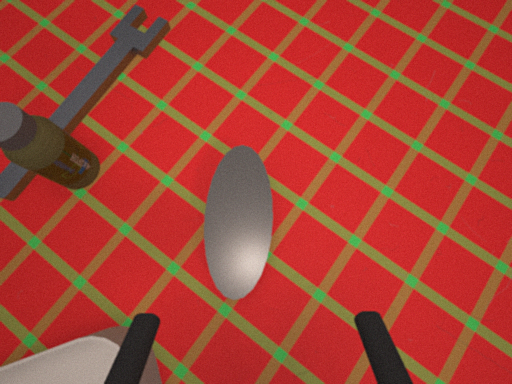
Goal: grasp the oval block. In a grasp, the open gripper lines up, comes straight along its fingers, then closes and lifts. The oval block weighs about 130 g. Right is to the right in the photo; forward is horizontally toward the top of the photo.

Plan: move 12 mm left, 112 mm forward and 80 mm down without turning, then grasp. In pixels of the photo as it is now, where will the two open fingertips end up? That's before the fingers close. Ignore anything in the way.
[188, 157] and [297, 156]

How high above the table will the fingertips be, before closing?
29 mm

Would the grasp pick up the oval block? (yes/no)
no
